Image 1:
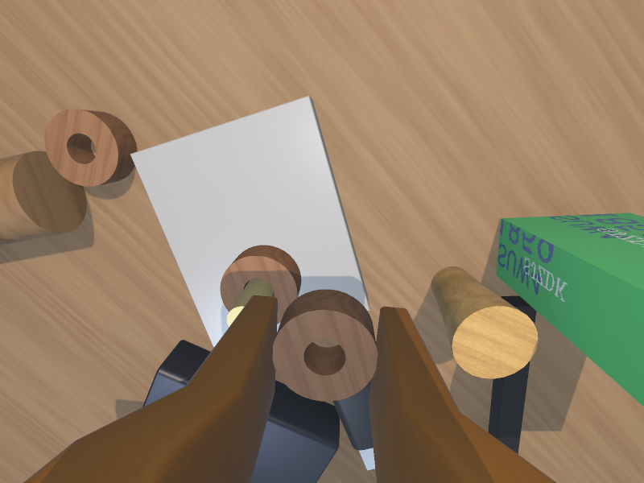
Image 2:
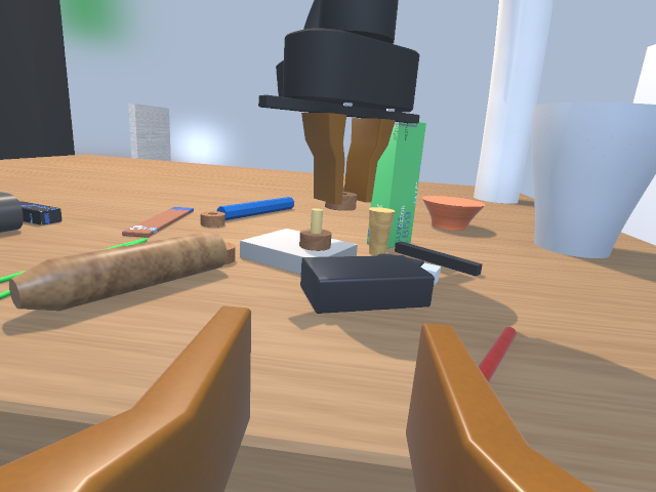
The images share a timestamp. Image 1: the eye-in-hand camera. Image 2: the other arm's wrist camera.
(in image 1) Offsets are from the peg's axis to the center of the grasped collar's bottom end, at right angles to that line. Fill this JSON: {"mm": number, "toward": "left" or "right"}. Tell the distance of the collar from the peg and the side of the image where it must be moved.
{"mm": 18.1, "toward": "left"}

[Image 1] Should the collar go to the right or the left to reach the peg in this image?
The left
